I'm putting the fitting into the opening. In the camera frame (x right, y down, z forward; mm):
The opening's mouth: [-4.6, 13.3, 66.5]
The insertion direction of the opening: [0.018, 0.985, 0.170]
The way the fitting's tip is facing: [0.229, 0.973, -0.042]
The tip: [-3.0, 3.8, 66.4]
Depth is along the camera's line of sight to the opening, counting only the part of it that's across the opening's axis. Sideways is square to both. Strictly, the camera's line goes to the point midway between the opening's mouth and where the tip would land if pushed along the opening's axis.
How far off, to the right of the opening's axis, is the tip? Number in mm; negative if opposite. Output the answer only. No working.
1.9

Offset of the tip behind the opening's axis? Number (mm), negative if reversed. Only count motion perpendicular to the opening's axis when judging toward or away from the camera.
1.3

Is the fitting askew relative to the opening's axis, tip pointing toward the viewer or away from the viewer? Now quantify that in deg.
Toward, 13°

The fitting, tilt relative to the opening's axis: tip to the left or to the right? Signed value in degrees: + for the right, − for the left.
11
